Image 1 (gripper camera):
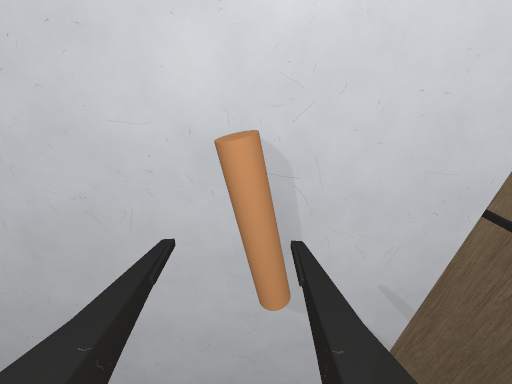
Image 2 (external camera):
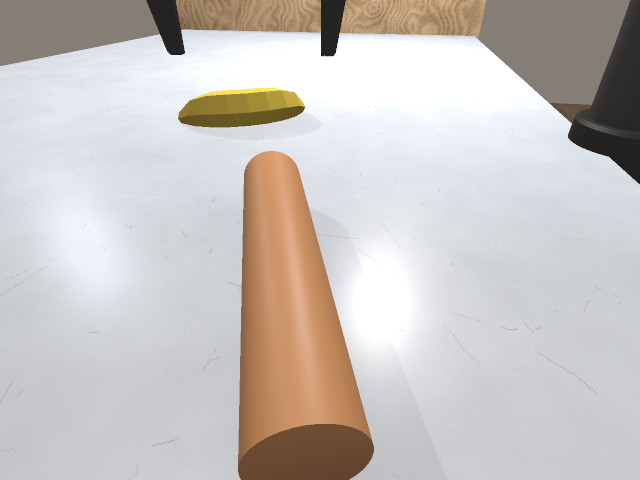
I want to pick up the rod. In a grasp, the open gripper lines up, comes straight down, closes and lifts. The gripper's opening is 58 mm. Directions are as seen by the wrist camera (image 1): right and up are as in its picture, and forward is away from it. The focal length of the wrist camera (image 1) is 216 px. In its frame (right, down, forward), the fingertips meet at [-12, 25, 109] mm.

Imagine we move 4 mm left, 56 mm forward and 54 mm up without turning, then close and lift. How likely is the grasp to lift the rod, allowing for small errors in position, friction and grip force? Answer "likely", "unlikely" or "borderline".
borderline

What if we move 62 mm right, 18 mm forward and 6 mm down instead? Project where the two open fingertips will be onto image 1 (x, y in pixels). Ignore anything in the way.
[292, 244] and [391, 246]

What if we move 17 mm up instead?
[175, 208] and [290, 209]

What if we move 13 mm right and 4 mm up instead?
[200, 233] and [315, 235]

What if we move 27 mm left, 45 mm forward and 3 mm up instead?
[160, 223] and [242, 224]
